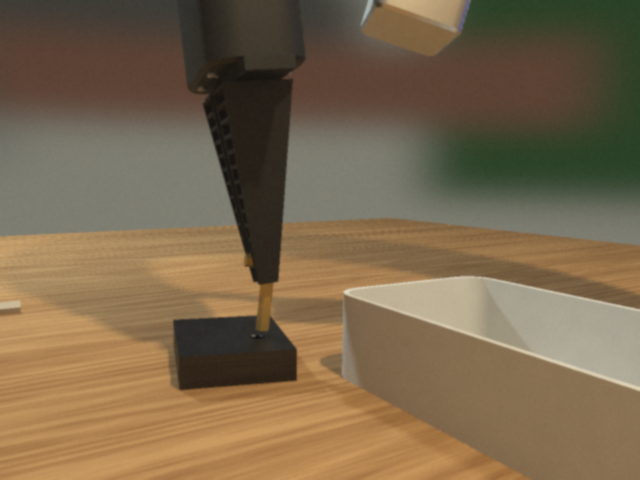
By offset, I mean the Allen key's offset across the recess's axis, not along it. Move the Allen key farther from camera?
No

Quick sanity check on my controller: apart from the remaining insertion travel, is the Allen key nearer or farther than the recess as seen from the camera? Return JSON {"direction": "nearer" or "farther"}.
{"direction": "farther"}

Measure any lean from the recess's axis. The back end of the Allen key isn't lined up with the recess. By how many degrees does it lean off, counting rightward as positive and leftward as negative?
+6°

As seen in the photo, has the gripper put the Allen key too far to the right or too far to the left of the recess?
It has put it too far to the right.

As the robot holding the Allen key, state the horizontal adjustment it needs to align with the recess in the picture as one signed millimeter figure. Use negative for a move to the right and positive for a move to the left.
+3 mm
